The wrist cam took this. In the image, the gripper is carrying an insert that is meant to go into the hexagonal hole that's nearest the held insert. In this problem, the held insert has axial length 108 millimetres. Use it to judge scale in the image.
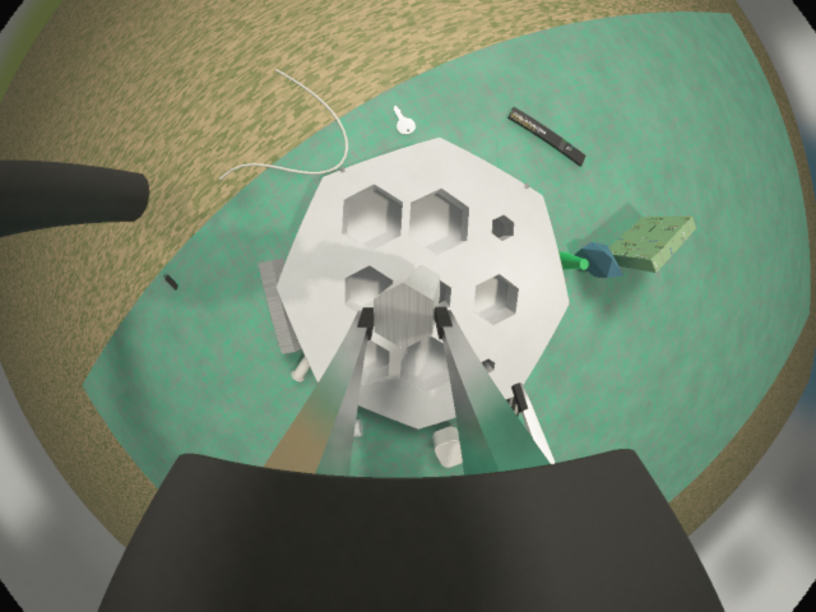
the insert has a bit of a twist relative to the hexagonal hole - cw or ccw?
ccw

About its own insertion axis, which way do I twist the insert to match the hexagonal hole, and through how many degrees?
Clockwise, through 4 degrees.

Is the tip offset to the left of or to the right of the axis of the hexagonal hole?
Left

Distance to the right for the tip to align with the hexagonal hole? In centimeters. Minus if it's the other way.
+1.5

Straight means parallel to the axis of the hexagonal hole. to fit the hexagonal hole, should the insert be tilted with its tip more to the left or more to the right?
left

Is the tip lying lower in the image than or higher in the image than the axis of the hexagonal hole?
Higher

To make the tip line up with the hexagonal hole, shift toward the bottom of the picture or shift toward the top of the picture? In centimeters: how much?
Down, 1.7 cm

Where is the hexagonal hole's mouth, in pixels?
(434, 296)

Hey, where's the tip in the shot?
(422, 285)

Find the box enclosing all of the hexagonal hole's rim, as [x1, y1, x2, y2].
[416, 277, 451, 314]

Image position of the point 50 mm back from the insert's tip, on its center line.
(415, 295)

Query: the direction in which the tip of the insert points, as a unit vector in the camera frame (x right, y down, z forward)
[0.13, -0.21, 0.97]

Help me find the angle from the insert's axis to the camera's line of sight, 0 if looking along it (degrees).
10 degrees

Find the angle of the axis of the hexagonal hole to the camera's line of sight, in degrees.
12 degrees
